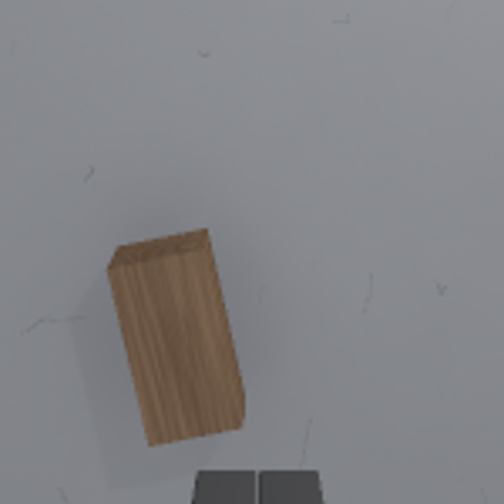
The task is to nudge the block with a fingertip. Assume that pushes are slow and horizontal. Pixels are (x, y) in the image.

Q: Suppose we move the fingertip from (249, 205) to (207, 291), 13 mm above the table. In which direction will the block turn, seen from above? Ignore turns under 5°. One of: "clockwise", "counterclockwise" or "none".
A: counterclockwise
